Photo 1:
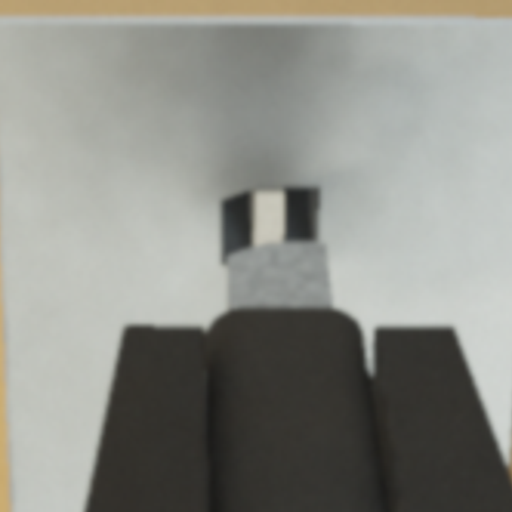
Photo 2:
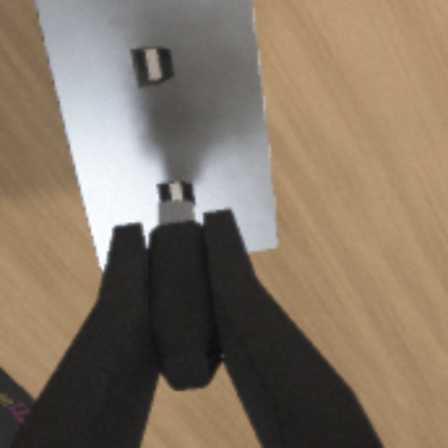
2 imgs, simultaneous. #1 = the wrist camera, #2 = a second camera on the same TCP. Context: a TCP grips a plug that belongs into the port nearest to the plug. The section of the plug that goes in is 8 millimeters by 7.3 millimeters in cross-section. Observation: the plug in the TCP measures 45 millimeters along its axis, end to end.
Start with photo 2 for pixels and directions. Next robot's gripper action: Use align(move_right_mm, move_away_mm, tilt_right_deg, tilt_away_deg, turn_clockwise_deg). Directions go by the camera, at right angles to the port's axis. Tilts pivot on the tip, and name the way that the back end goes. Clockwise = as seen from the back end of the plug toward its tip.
align(0.2, 0.2, 0, 0, 0)
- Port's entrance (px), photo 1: (269,232)
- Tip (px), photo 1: (275,285)
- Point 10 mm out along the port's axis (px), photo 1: (275,306)
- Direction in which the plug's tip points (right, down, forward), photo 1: [0.00, -0.39, 0.92]
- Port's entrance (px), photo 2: (176,197)
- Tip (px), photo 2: (177,214)
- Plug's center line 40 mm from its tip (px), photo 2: (186,348)
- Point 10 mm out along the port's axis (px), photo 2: (178,223)
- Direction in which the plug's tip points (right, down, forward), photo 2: [0.00, -0.37, 0.93]
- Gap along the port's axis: 7.1 mm
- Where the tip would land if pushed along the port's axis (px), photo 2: (176,196)
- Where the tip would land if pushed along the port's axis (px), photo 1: (271,234)
